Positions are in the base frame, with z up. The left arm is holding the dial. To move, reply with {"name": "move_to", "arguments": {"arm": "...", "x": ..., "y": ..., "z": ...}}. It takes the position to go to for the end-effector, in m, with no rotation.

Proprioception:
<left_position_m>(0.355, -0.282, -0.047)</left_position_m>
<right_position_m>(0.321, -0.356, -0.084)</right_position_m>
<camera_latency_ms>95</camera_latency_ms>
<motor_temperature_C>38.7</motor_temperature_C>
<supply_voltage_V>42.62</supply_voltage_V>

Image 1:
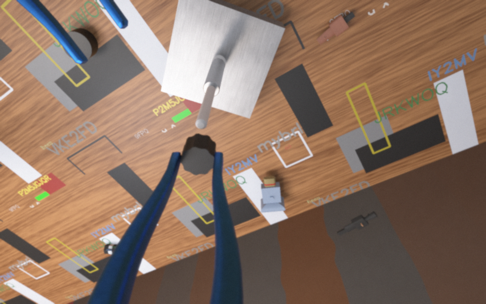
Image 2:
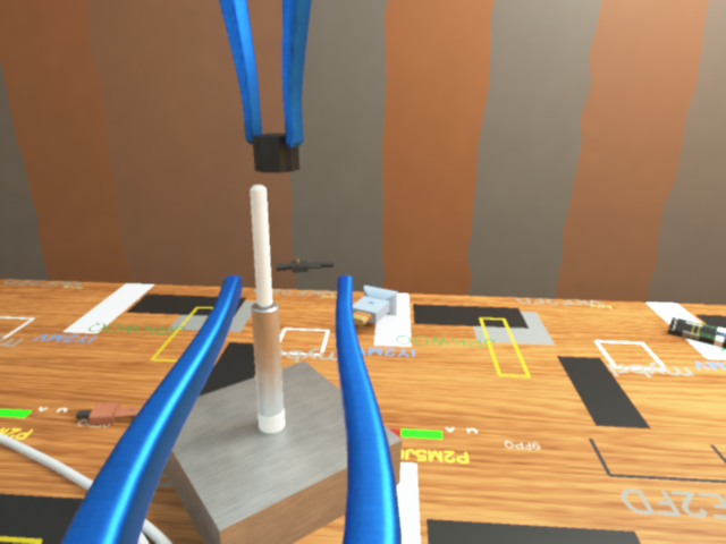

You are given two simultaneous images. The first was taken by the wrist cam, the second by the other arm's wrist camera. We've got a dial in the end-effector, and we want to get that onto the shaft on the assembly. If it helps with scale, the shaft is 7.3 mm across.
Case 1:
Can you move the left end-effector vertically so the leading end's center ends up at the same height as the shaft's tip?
{"name": "move_to", "arguments": {"arm": "left", "x": 0.355, "y": -0.282, "z": -0.053}}
